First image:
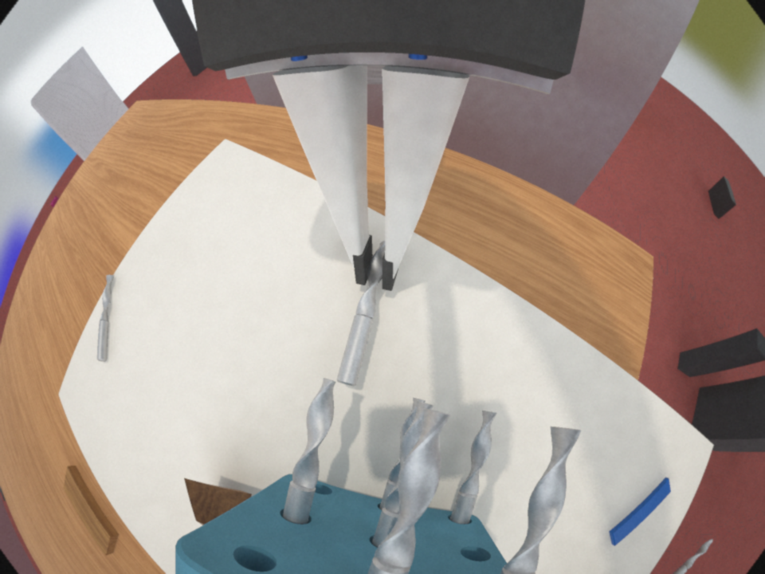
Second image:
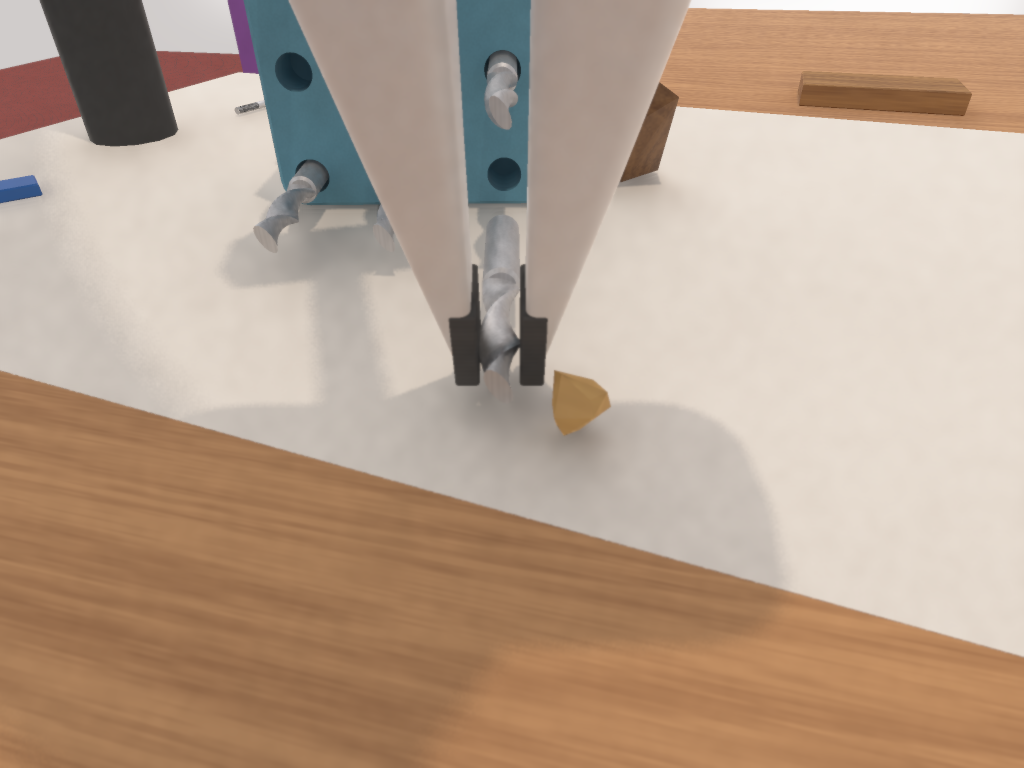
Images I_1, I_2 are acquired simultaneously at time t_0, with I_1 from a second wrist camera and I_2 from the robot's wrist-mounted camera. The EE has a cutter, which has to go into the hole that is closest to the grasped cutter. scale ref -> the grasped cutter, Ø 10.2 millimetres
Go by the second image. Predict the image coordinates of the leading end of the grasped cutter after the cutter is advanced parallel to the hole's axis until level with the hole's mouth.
[504, 168]
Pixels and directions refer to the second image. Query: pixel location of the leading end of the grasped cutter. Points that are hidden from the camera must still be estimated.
[502, 228]
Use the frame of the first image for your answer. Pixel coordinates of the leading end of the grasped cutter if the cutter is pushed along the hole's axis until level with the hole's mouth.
[318, 490]
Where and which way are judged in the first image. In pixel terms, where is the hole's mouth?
[320, 488]
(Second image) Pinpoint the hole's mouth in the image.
[504, 174]
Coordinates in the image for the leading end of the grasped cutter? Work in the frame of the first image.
[345, 384]
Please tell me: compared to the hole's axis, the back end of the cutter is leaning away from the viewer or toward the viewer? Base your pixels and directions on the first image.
away
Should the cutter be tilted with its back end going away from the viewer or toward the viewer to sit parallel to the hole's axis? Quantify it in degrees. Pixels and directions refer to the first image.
toward, 2 degrees
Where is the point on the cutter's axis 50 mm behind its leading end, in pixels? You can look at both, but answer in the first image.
[371, 292]
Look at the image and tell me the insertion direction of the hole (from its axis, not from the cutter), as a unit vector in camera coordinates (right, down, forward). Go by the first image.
[-0.24, 0.92, -0.31]
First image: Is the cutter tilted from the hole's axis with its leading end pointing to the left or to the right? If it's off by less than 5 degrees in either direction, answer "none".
none
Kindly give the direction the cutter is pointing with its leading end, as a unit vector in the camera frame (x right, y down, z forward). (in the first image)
[-0.24, 0.91, -0.35]
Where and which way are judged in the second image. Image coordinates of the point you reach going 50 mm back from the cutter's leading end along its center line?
[500, 313]
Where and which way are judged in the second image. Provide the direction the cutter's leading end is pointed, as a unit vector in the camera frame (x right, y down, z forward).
[0.00, -0.60, 0.80]
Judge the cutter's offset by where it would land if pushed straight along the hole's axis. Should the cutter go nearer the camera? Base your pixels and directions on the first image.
No
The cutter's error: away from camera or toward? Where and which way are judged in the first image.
Toward the camera.
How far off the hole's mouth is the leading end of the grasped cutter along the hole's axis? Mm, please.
58.9 mm
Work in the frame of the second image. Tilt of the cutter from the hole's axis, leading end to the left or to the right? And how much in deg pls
0 degrees
